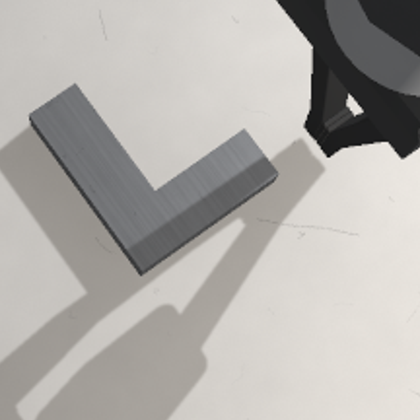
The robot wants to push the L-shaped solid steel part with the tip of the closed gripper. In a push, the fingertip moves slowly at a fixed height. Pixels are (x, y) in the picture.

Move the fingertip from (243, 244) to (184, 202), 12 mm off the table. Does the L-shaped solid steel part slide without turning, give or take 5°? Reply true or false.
true
